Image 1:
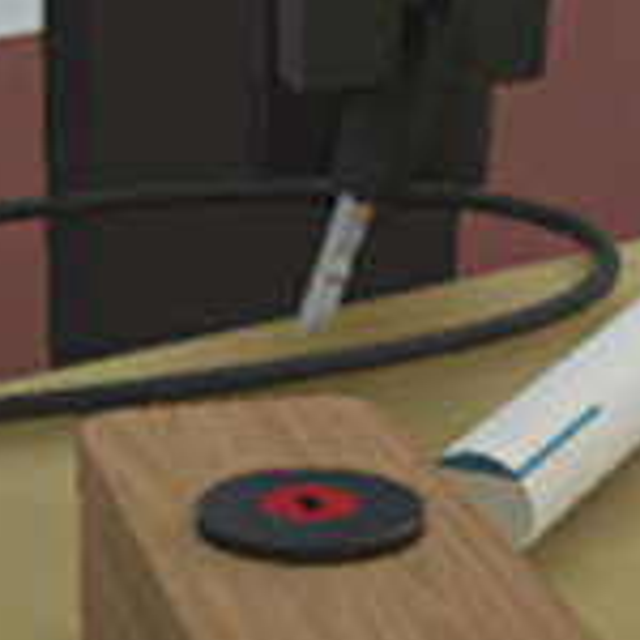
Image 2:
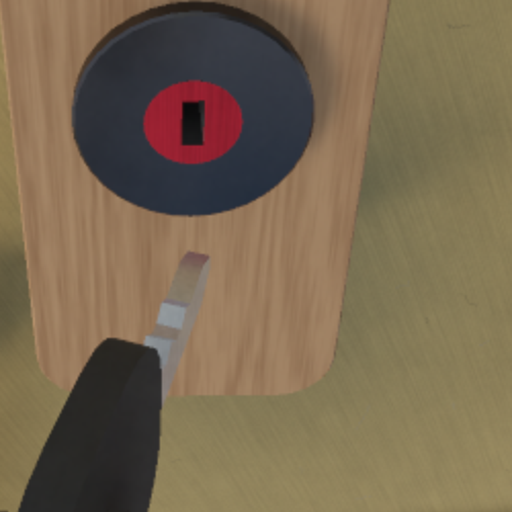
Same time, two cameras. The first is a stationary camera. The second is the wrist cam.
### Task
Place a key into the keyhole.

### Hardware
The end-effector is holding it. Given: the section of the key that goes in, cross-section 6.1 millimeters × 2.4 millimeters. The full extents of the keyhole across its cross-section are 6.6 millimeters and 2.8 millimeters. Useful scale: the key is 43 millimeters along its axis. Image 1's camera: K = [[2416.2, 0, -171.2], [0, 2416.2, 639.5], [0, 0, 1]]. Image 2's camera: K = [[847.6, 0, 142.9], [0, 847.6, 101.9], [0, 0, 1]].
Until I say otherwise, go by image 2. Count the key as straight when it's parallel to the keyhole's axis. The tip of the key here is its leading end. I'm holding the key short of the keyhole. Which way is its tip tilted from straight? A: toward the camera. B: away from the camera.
B

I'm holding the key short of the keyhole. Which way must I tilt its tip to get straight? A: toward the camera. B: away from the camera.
A

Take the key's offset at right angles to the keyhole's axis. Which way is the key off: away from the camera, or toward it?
away

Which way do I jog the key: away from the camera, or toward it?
toward

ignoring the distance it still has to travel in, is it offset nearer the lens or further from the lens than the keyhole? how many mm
further from the lens, 3 mm

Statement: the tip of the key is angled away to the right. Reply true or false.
true

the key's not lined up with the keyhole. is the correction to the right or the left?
to the right

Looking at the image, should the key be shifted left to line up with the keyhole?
No

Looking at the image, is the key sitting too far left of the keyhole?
Yes
